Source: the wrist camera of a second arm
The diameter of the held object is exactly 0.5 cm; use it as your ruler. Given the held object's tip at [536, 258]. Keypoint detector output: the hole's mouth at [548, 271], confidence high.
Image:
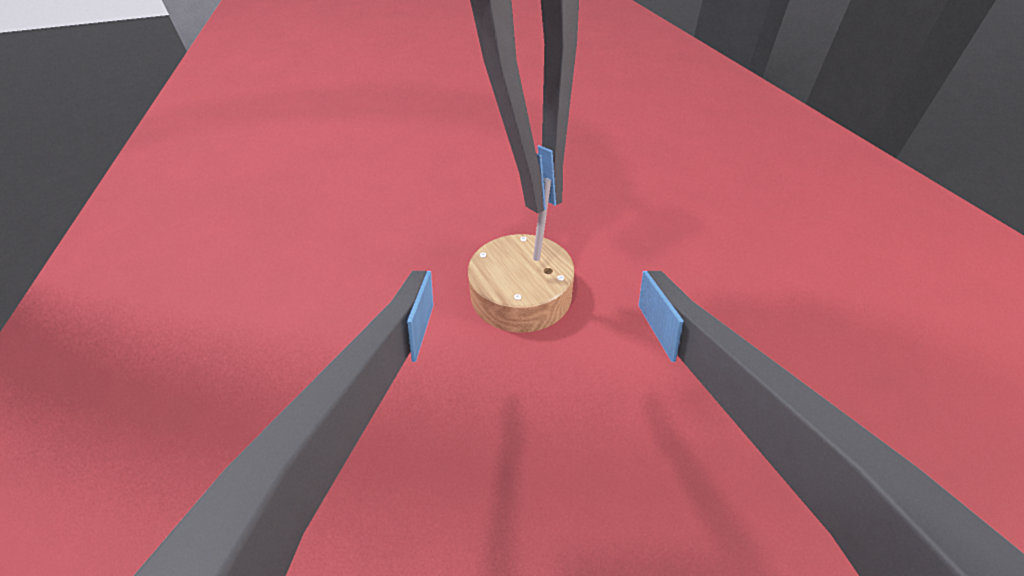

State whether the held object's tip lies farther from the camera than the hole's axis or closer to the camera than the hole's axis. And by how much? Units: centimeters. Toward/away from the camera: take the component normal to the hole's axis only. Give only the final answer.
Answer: closer, 0.54 cm
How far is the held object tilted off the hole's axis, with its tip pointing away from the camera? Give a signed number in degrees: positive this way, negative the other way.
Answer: -7
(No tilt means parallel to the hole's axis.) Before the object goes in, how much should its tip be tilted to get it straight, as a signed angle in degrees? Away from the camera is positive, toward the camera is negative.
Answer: +7°
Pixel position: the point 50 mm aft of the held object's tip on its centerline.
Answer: [545, 191]
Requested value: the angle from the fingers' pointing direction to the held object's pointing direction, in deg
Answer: 11 degrees
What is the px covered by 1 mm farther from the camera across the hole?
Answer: 1.0
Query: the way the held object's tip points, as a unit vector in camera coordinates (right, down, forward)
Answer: [-0.06, 0.78, 0.62]
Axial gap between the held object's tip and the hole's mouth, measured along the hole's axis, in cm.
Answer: 1.61 cm
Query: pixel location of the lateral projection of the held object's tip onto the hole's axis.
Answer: [548, 253]
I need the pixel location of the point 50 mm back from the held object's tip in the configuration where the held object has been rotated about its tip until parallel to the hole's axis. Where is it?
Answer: [537, 196]
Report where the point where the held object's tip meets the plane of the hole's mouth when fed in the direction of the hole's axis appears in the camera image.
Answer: [536, 276]
